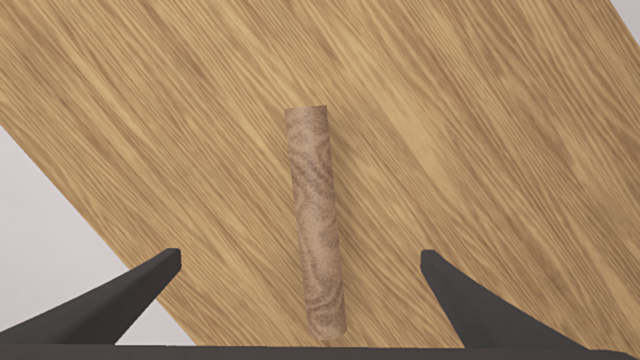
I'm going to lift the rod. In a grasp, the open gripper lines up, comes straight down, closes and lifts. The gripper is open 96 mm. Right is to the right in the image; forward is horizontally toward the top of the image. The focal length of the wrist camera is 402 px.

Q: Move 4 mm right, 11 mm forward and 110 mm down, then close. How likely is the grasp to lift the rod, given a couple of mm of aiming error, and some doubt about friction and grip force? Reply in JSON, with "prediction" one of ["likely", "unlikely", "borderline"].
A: {"prediction": "unlikely"}
